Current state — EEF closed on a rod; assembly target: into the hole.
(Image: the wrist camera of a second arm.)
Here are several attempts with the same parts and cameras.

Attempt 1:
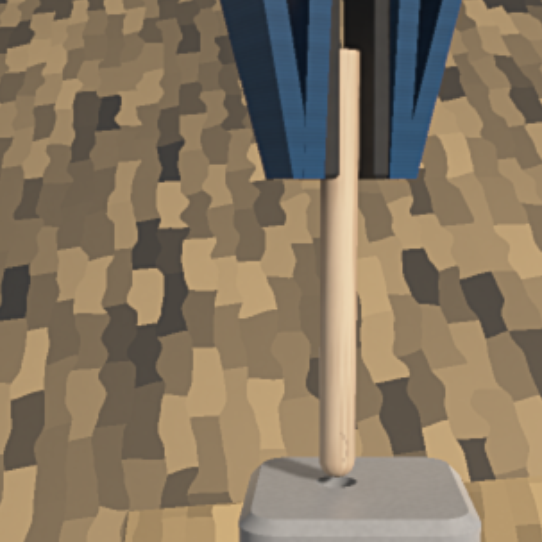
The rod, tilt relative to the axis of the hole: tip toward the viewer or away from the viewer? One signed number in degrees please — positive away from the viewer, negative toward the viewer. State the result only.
0
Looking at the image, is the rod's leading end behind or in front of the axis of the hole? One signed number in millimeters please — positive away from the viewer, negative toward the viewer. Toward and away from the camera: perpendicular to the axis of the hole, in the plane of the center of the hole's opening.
0.0
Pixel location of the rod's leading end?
[336, 476]
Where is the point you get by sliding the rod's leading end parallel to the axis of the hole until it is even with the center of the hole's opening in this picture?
[336, 481]

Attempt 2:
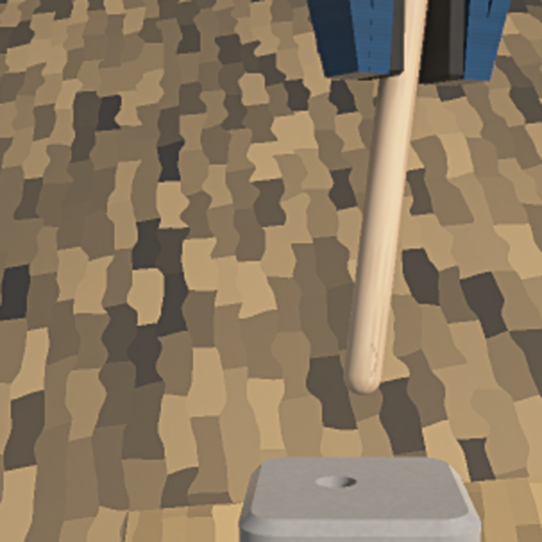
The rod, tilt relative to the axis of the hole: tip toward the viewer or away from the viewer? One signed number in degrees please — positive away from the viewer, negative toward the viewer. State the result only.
-7
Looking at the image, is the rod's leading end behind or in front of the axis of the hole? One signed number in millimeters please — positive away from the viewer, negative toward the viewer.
-5.7
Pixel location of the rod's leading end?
[360, 394]
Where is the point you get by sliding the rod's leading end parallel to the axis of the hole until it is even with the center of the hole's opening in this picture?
[359, 495]

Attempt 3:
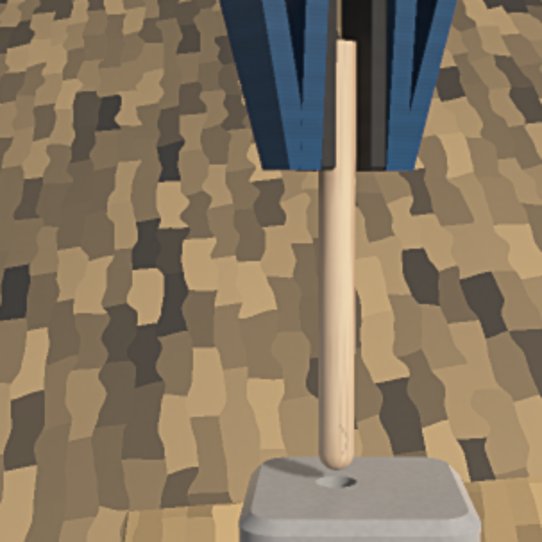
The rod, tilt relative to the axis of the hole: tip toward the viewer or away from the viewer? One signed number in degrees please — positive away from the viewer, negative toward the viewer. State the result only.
0
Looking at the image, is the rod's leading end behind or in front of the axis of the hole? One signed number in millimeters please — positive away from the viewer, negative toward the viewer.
0.0
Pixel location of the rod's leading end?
[336, 469]
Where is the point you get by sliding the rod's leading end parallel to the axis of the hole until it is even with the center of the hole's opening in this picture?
[336, 481]

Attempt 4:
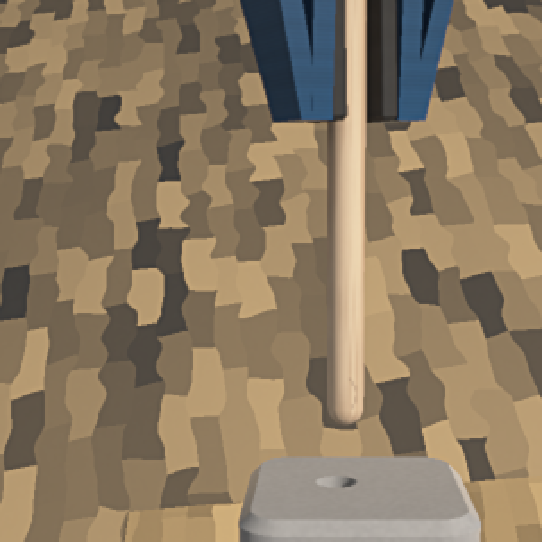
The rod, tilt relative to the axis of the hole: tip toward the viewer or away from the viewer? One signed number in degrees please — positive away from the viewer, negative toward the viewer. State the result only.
0
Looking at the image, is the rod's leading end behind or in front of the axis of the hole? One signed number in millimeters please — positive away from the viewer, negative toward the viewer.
0.7
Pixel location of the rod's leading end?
[345, 424]
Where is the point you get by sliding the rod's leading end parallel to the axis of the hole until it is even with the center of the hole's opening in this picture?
[345, 480]

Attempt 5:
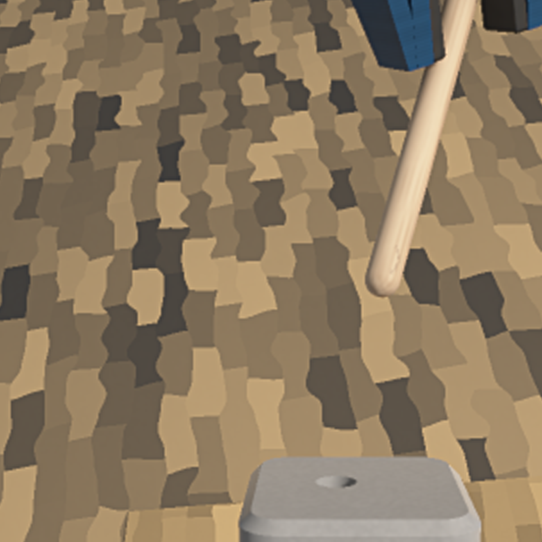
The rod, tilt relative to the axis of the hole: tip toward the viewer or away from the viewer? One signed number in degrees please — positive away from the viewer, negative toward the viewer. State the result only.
-28
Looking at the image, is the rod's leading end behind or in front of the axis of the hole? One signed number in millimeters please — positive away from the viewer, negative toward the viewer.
3.7
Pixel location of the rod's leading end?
[377, 295]
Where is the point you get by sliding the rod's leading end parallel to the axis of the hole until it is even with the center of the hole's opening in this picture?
[376, 473]

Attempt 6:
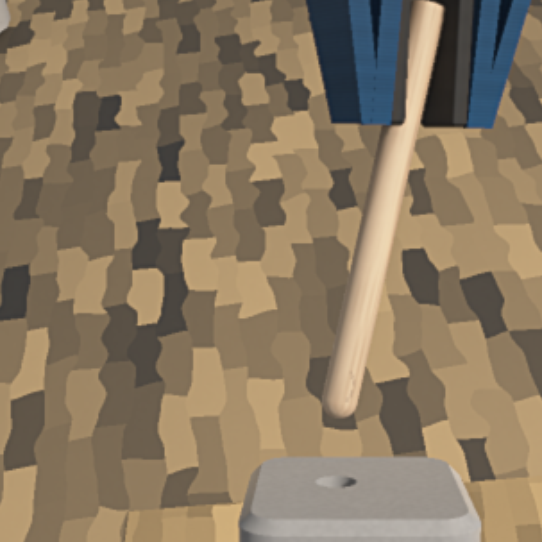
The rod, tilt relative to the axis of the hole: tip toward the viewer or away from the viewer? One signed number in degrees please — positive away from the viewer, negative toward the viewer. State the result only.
-7
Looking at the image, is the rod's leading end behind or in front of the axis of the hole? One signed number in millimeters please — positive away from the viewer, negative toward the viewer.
0.3
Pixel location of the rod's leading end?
[335, 417]
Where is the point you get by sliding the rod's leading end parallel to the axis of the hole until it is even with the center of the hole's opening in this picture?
[335, 480]
